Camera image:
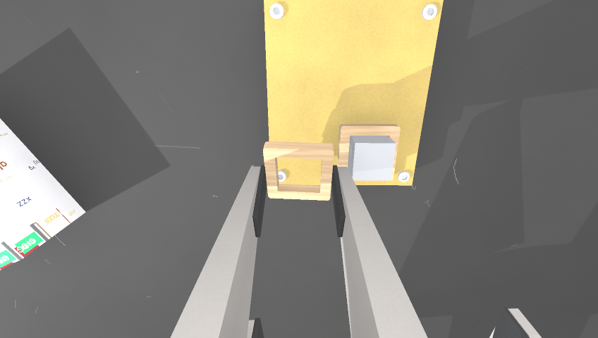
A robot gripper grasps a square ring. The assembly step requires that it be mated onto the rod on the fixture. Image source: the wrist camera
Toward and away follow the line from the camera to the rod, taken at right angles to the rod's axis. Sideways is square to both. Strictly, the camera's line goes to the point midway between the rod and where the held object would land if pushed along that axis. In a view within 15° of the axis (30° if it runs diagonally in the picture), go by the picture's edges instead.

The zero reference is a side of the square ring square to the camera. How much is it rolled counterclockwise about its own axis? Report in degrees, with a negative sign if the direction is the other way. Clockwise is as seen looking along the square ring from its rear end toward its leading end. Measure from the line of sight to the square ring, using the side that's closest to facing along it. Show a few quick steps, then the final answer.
Across its leading end, its midline runs from [267, 167] to [331, 169]
Square to the camera, that would run from [267, 165] to [331, 172]
So it's rolled about 5° counterclockwise
So: 5
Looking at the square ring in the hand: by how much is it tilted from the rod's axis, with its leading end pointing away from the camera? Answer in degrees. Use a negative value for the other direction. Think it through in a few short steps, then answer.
Leading end at [299, 168]
10 mm back along its center line: [297, 183]
If it were straight, that would be at [299, 177]
The difference has a component of 5.8 px away from the camera
At about 2.23 px/mm, that's 5.8 / 2.23 = 2.6 mm
Its rear end leans asin(2.6 / 10) = 15° that way, so its leading end points towards the camera
So: -15
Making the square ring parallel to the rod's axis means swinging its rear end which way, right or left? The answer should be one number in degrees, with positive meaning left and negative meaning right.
-10
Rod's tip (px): [373, 162]
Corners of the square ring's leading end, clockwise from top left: [264, 140], [333, 142], [329, 193], [269, 190]
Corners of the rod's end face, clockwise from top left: [355, 143], [396, 143], [390, 180], [352, 180]
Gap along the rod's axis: 5.3 mm
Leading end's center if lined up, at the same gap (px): [376, 166]
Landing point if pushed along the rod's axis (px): [299, 164]
